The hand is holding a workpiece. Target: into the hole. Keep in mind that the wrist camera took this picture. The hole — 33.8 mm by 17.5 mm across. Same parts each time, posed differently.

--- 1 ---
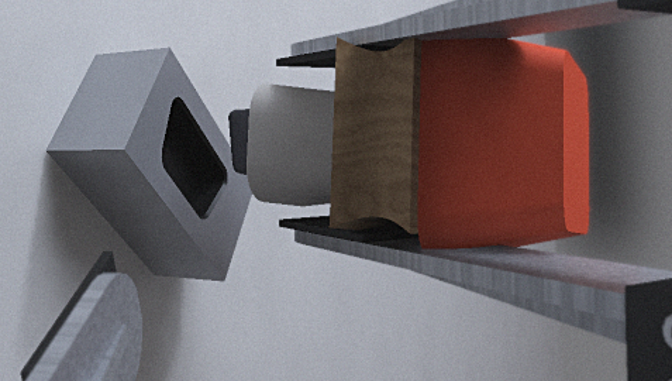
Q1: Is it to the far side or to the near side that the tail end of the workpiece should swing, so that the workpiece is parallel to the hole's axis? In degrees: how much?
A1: far side, 3°

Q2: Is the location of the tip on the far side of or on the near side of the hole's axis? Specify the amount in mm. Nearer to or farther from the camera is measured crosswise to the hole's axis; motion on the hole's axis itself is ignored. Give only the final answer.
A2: far side, 6 mm

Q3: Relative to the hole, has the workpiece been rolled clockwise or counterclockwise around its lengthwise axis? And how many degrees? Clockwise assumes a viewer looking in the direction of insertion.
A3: counterclockwise, 31°
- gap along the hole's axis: 15 mm

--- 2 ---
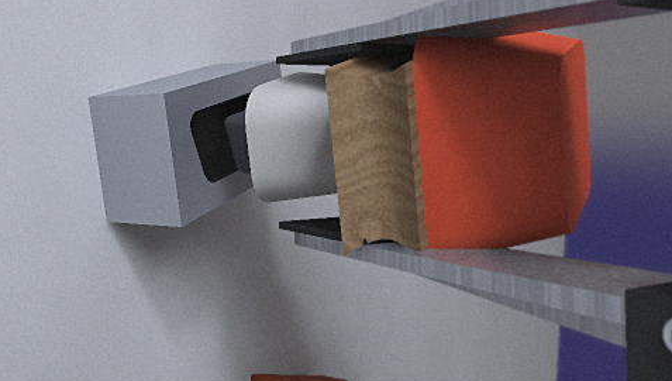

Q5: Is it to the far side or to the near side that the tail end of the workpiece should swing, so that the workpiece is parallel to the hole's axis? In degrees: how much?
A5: 0°

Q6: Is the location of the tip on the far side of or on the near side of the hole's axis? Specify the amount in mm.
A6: 0 mm

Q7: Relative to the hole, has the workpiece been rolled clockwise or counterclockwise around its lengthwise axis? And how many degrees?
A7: 0°
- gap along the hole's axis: 8 mm

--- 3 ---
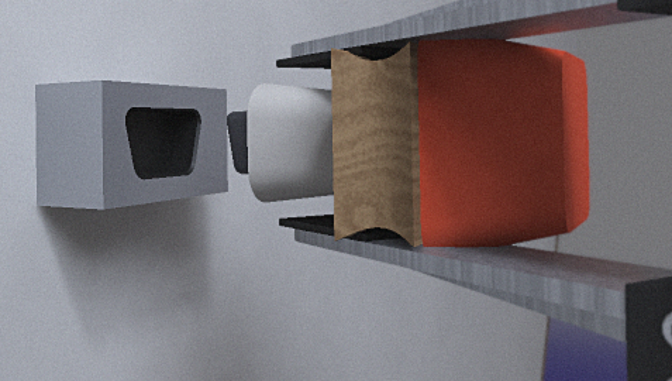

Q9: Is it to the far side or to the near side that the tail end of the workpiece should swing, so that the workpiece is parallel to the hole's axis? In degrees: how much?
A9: 0°

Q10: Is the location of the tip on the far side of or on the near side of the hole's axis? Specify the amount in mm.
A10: 0 mm

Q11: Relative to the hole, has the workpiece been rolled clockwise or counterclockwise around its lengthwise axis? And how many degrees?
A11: 0°
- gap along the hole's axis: 29 mm

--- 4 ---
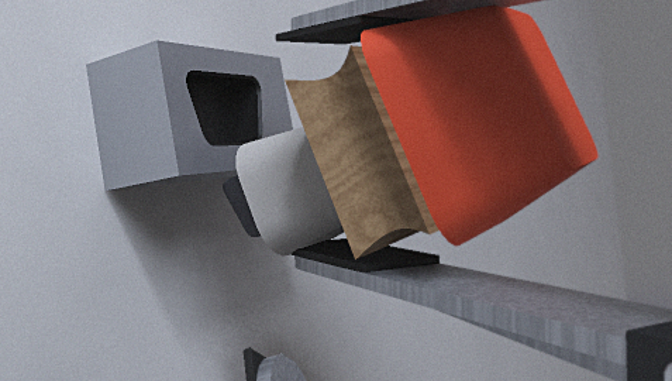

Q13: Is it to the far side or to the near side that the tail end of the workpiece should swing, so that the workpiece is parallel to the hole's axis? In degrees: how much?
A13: far side, 1°

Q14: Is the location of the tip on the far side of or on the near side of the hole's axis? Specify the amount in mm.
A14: 0 mm

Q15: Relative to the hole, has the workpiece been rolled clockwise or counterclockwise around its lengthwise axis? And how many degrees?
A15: counterclockwise, 2°
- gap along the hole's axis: 4 mm

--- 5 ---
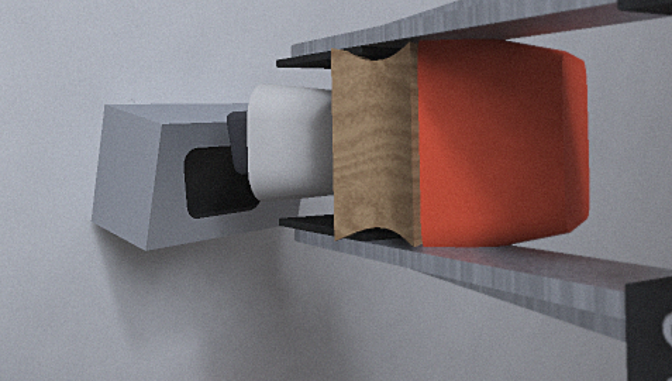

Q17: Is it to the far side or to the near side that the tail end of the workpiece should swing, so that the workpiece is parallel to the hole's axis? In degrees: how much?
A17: near side, 9°

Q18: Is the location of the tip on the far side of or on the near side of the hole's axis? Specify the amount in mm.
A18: near side, 5 mm

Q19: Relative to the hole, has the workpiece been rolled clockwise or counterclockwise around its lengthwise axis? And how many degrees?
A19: clockwise, 3°
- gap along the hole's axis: 9 mm

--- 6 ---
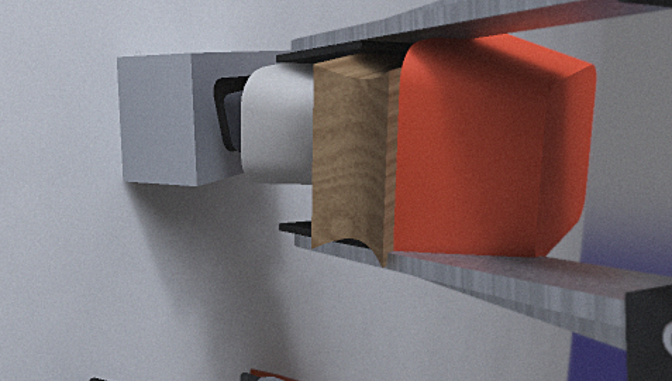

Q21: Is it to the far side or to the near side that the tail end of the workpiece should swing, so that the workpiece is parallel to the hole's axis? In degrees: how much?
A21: far side, 5°

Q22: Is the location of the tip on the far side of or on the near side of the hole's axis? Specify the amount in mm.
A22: near side, 6 mm

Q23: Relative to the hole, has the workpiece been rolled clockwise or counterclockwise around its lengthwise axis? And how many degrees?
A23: counterclockwise, 6°
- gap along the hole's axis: 6 mm

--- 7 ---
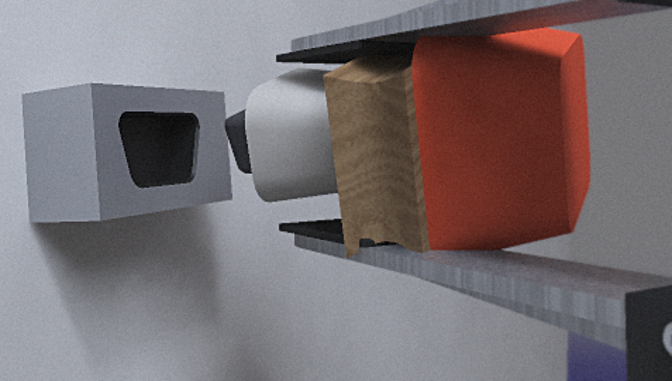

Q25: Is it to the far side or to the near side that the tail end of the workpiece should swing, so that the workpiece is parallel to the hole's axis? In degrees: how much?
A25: 0°

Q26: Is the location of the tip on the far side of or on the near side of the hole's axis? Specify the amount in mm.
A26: far side, 10 mm

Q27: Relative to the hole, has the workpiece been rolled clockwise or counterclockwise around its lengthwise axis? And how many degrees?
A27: counterclockwise, 15°
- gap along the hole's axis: 22 mm

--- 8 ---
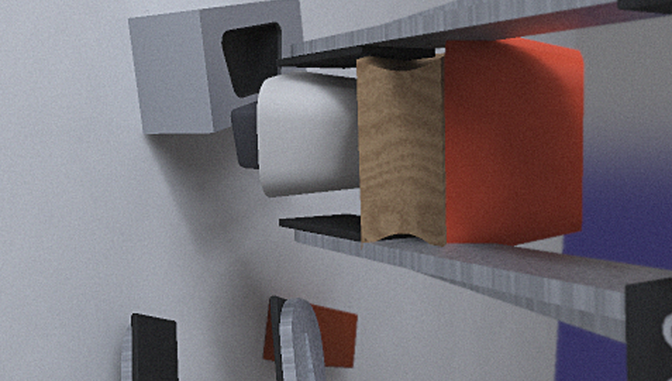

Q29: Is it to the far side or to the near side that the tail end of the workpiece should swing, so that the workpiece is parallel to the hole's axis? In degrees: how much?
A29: near side, 8°

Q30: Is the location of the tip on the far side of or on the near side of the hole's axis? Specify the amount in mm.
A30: near side, 23 mm

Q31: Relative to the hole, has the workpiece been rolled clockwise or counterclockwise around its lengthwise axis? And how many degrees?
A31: clockwise, 2°
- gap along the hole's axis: 11 mm
